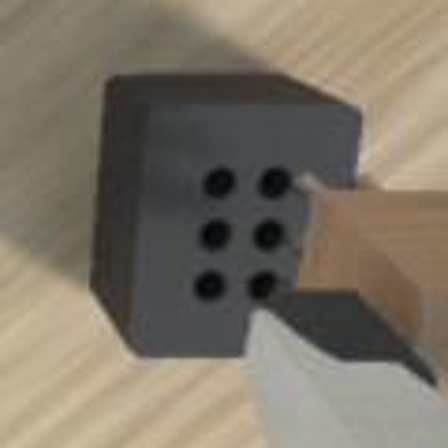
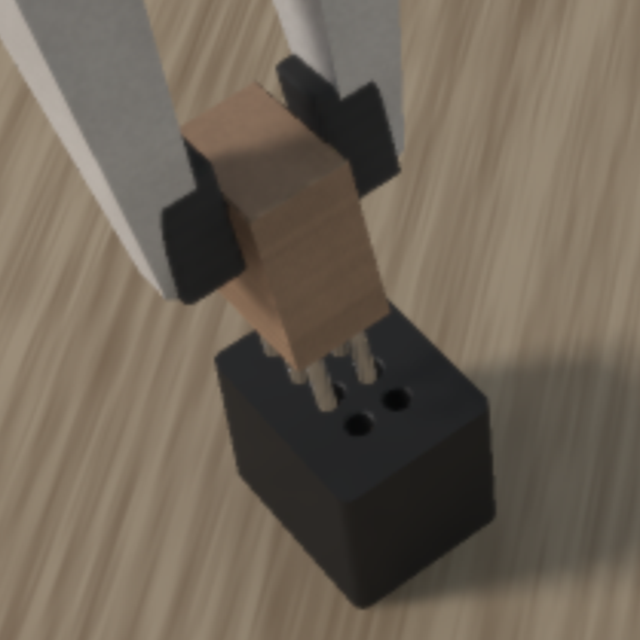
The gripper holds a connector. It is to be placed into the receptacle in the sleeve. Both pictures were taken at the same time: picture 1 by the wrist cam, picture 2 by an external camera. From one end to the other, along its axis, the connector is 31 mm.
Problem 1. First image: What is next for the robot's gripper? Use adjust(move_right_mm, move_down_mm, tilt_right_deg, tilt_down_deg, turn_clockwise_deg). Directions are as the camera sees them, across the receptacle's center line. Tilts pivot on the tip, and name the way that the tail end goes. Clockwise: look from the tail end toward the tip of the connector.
adjust(-4.3, 2.0, -3, -7, -1)
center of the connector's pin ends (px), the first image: (321, 238)
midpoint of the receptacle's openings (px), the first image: (242, 235)
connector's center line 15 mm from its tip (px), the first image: (387, 305)
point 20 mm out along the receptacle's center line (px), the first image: (308, 293)
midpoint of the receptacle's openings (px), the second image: (349, 381)
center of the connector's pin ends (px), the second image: (320, 363)
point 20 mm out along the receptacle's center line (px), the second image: (333, 263)
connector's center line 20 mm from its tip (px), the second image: (278, 230)
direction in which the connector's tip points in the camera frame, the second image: [0.18, 0.73, 0.66]
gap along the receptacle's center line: 9 mm
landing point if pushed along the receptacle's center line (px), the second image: (328, 413)
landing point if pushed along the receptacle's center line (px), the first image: (290, 215)
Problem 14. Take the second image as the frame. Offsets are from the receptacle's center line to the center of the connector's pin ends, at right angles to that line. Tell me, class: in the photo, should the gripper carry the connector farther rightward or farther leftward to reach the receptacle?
It should carry it farther rightward.
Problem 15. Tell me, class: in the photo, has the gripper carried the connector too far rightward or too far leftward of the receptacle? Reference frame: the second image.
It has carried it too far leftward.
